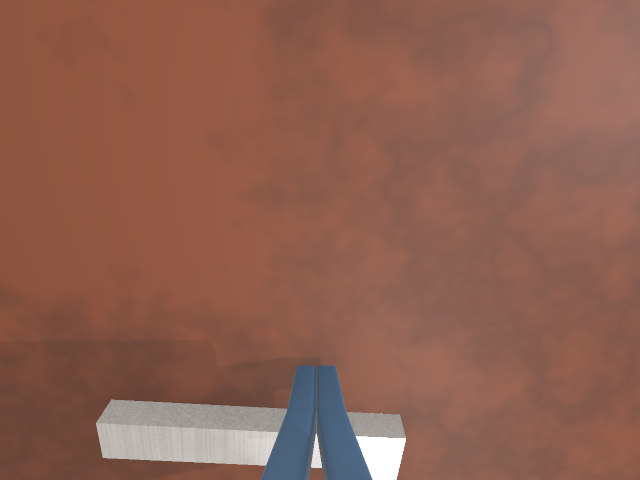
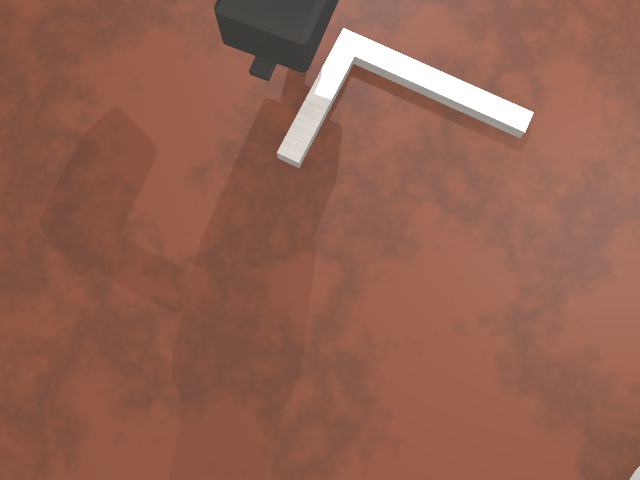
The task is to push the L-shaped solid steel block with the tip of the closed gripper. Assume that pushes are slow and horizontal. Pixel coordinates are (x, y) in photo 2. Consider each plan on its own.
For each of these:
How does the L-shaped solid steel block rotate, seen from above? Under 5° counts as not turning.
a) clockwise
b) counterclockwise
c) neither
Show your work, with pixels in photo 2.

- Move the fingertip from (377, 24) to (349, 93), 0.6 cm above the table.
Center of mass: (388, 91)
Looking along the push, its line passes 2.5 cm right of the center of mass.
Pushing on the right turns it counterclockwise.
Answer: b

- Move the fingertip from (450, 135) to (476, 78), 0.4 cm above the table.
Center of mass: (388, 91)
Looking along the push, its line passes 5.3 cm right of the center of mass.
Pushing on the right turns it counterclockwise.
Answer: b

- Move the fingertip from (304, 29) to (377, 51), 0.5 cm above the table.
Center of mass: (388, 91)
Looking along the push, its line passes 2.7 cm left of the center of mass.
Pushing on the left turns it clockwise.
Answer: a
